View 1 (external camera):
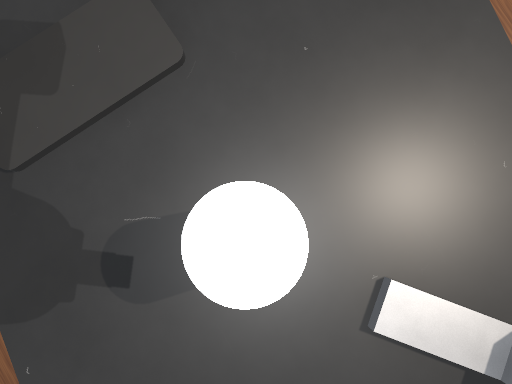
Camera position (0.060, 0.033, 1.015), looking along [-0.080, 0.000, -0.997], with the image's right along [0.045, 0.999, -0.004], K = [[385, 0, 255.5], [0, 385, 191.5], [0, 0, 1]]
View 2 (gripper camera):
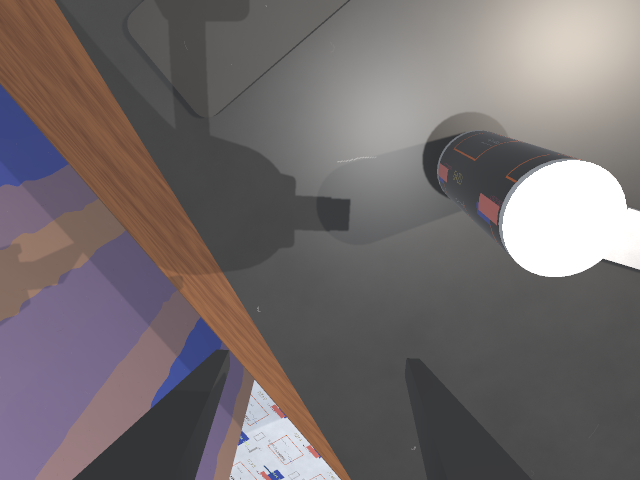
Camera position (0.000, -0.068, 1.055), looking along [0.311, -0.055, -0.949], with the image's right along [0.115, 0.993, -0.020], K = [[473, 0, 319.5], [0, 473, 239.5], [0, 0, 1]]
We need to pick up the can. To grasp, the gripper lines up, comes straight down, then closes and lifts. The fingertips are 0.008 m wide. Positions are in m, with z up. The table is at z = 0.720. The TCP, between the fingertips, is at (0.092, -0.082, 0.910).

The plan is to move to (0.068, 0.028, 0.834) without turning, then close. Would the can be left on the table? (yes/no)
no

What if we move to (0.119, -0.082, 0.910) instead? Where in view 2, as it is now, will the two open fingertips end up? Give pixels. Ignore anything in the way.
(242, 420) and (409, 428)

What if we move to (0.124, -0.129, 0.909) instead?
(122, 439) and (285, 447)
